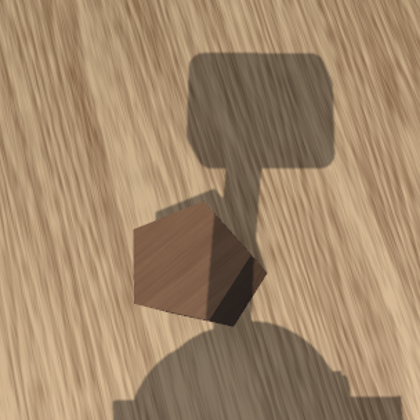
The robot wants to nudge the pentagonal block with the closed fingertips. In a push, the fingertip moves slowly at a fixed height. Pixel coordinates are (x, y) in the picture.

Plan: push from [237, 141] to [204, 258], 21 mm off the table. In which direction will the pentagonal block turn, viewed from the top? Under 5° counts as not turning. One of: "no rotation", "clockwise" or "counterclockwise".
no rotation

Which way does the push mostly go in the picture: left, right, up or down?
down
